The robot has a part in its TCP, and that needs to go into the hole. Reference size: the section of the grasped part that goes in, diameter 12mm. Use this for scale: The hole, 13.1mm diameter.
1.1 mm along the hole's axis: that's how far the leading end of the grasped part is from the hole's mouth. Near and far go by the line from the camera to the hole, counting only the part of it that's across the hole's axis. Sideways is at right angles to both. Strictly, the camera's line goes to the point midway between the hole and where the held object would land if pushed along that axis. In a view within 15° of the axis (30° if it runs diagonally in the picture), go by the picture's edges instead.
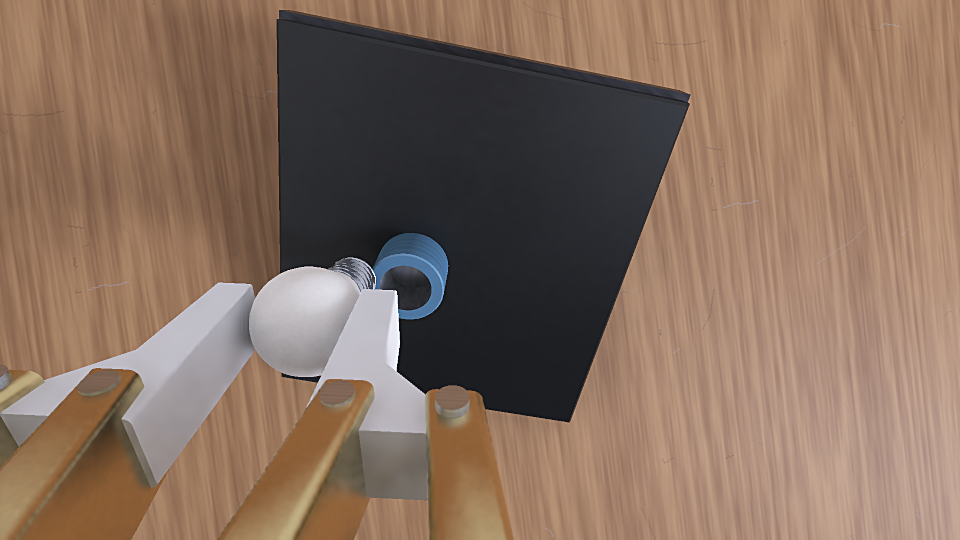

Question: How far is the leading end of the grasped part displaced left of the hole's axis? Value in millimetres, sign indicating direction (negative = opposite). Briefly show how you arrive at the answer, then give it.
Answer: Leading end at (354, 279), hole at (405, 288)
Gap along the axis ≈ 1.1 mm
Pushed straight in, it lands at (355, 276)
Its miss has a component of 51.1 px left
Scale that way ≈ 4.04 px/mm
Offset = 51.1 / 4.04 = 12.6 mm
=> 12.6
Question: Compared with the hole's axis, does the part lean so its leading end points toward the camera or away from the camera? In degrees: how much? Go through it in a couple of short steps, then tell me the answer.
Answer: Leading end at (354, 279)
30 mm back along its center line: (299, 331)
If it were straight, that would be at (313, 354)
The difference has a component of 15.3 px toward the camera
At about 4.06 px/mm, that's 15.3 / 4.06 = 3.8 mm
Its tail end leans asin(3.8 / 30) = 7° that way, so its leading end points away from the camera
=> away, 7°
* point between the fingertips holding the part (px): (311, 314)
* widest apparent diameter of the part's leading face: 47 px
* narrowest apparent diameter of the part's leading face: 41 px
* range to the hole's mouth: 12.2 cm
